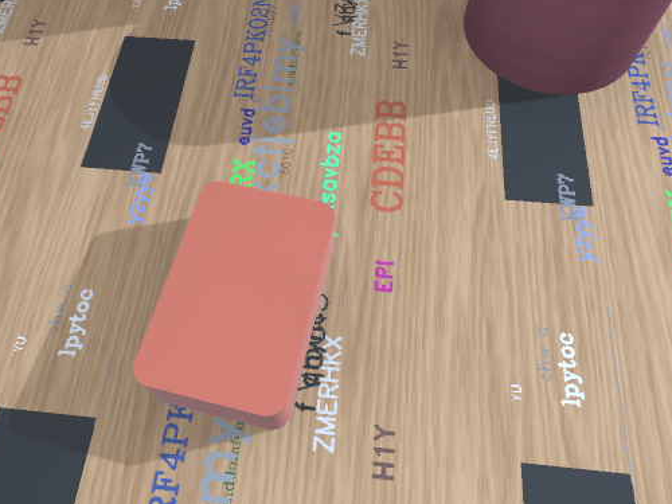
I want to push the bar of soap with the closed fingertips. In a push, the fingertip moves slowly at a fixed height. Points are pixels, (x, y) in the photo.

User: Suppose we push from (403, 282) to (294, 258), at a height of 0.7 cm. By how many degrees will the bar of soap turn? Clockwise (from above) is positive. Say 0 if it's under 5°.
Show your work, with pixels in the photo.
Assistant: In the photo, it goes mostly left.
The center of mass is at (243, 299). Projected to the push's height, it's at (245, 304).
The push's line passes above the center of mass.
Pushing left, above the center of mass, turns it counterclockwise.
Answer: -23
